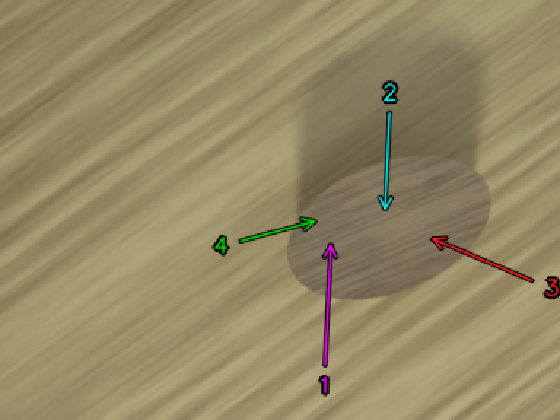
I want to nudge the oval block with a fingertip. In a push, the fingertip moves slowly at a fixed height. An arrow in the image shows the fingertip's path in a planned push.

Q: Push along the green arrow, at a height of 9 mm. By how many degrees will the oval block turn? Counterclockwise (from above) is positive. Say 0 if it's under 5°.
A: 0
